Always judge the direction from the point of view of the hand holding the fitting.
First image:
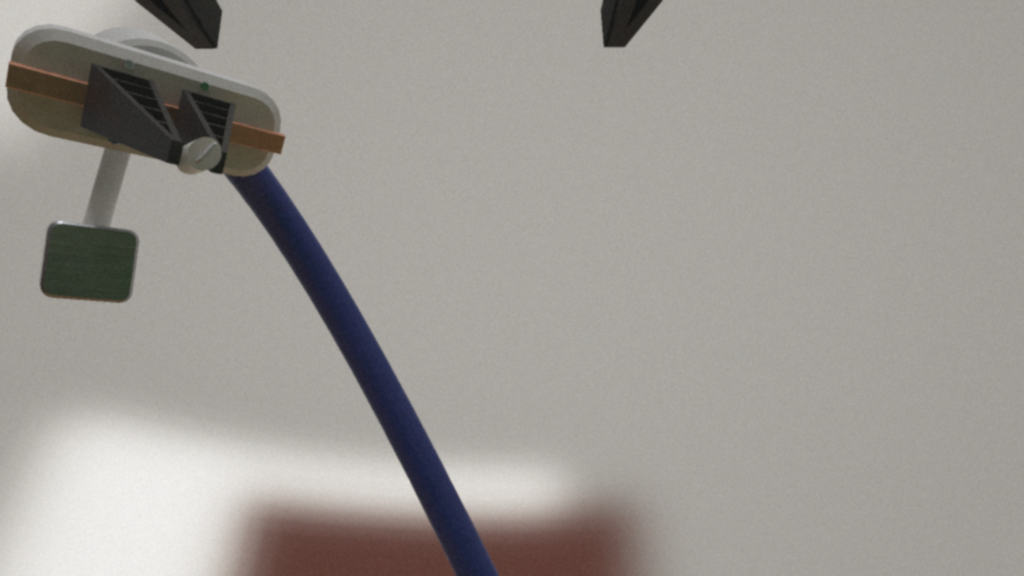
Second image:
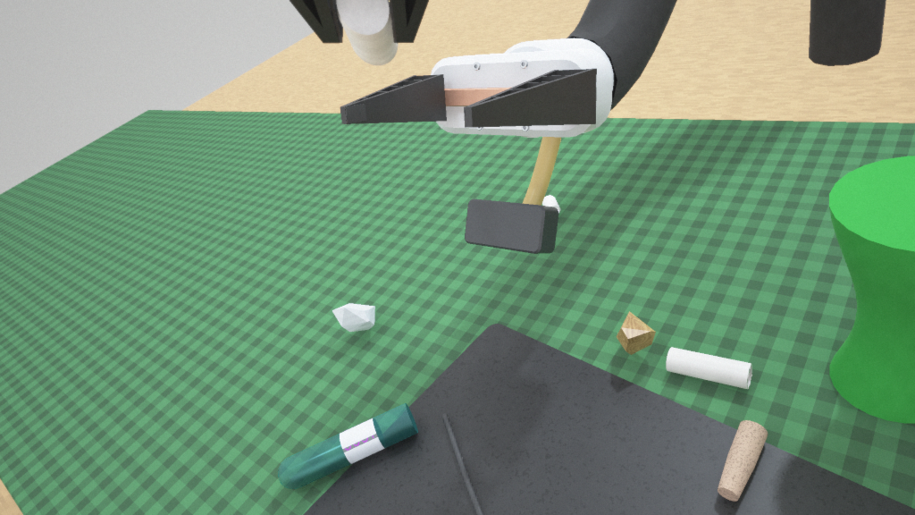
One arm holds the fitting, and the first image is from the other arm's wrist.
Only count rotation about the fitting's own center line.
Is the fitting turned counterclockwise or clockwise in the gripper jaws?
counterclockwise
